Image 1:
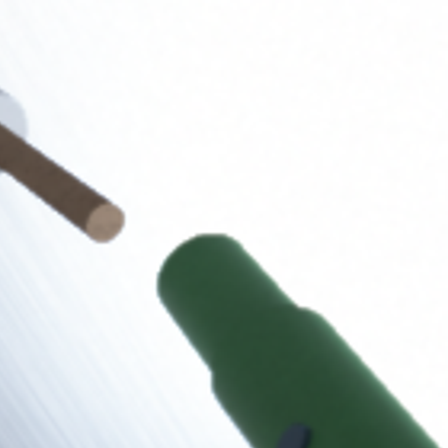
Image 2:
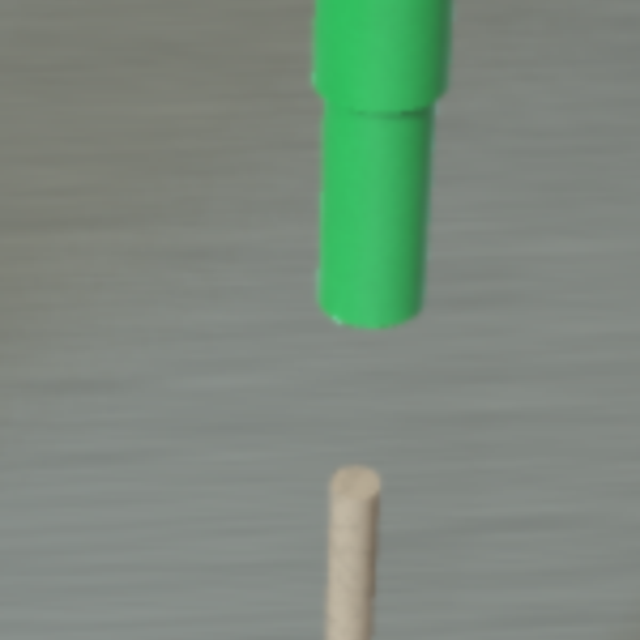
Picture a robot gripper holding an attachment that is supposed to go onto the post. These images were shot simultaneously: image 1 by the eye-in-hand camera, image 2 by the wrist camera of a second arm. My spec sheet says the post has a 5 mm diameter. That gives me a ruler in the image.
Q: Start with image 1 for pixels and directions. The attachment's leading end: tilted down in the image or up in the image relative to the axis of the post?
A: Up
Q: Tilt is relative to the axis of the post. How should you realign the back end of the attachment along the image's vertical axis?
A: Tilt it up
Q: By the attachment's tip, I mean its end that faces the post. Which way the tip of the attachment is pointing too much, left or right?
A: It points too much to the right.
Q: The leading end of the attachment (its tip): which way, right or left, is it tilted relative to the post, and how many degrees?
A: Right, 6.7°
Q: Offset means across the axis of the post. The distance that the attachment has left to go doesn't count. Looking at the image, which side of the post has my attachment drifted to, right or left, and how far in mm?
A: Right, 0.8 mm
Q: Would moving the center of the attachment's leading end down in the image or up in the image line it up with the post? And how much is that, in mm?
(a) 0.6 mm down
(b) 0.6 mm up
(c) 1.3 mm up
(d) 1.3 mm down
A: d
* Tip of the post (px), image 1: (106, 223)
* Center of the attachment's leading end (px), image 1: (201, 275)
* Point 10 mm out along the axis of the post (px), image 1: (138, 247)
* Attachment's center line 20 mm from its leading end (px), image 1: (264, 352)
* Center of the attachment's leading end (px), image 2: (371, 301)
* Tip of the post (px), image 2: (355, 482)
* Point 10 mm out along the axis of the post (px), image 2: (359, 408)
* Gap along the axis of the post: 24.6 mm
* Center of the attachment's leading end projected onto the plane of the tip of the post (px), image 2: (362, 492)
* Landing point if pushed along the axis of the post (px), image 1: (114, 213)
